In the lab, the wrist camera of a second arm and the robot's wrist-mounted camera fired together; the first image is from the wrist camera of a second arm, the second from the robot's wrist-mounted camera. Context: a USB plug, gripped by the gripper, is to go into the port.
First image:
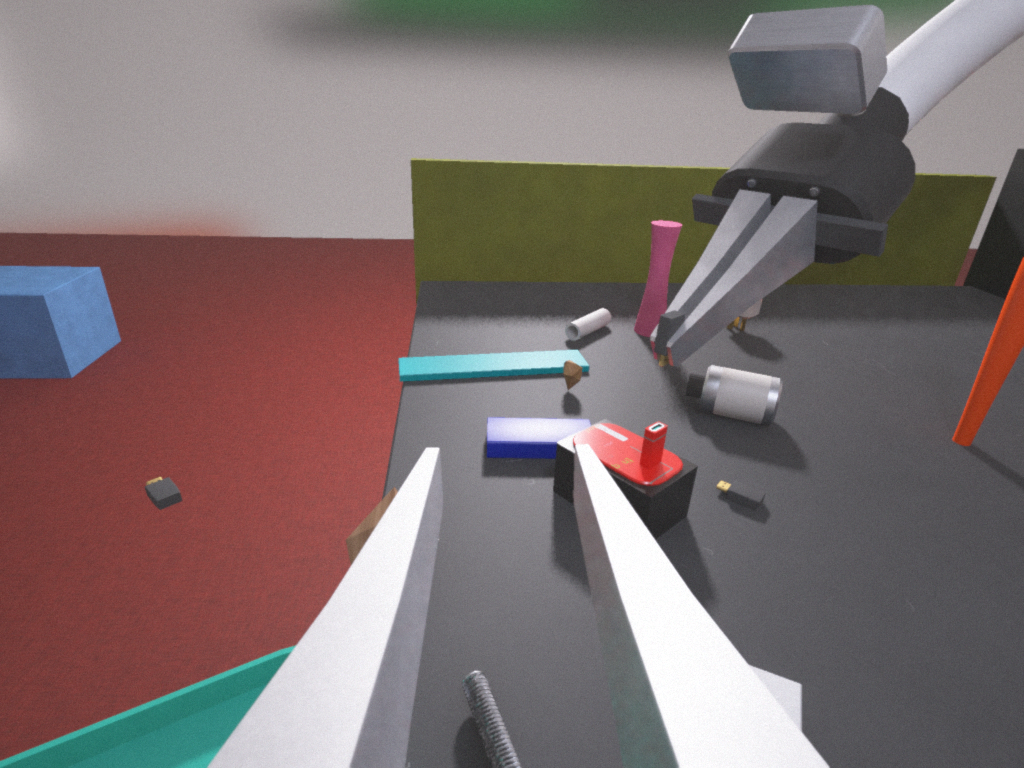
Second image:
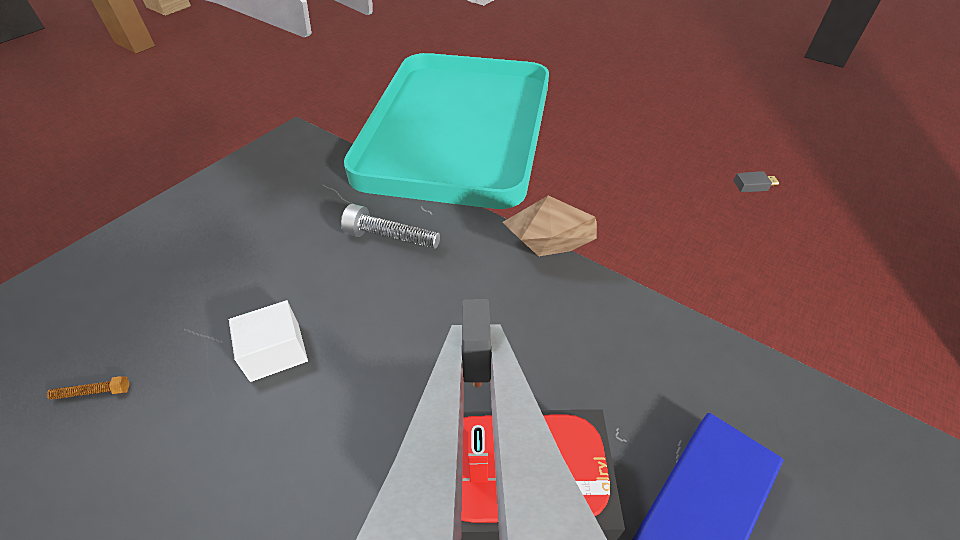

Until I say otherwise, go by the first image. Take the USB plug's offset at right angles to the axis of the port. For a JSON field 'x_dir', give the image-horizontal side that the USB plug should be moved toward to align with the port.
right

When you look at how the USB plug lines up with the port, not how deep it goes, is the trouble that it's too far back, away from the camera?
No

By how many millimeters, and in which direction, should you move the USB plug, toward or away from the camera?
2.3 mm away from the camera

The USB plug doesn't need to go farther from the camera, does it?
Yes, it does.
